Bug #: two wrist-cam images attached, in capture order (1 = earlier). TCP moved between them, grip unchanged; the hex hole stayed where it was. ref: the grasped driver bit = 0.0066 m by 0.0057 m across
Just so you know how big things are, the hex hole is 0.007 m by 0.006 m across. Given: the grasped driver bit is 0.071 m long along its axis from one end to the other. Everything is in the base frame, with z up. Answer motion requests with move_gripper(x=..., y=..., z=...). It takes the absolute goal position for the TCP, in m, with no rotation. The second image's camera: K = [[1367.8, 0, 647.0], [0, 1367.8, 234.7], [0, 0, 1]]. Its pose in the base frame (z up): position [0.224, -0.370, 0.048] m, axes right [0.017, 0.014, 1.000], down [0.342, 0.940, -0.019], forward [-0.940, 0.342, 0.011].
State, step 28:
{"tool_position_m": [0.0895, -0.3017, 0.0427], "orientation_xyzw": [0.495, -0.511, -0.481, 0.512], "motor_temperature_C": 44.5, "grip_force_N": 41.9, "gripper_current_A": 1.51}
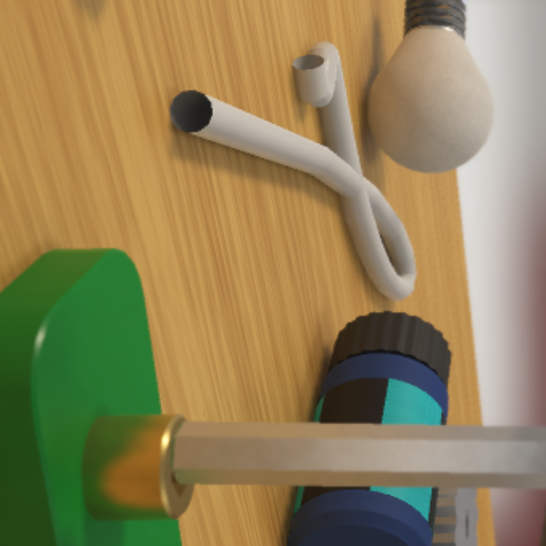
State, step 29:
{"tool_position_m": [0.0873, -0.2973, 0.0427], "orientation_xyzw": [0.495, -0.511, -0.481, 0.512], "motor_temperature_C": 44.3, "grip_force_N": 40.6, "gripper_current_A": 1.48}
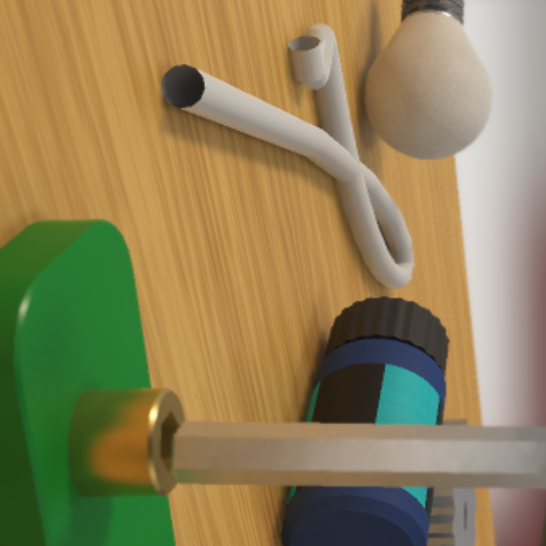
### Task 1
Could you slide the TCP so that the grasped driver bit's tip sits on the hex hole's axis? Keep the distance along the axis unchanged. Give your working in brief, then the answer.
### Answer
Now at [0.0873, -0.2973, 0.0427]
Move by [-0.0069, 0.0024, 0.0000]
x: 0.0873 - 0.0069 = 0.0804
y: -0.2973 + 0.0024 = -0.2949
z: 0.0427 + 0.0000 = 0.0427
Answer: move_gripper(x=0.0804, y=-0.2949, z=0.0427)
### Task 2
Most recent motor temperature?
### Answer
44.3 C
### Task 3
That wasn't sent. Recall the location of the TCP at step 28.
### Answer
[0.0895, -0.3017, 0.0427]
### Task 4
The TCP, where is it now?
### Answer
[0.0873, -0.2973, 0.0427]
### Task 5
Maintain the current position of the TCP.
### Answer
move_gripper(x=0.0873, y=-0.2973, z=0.0427)
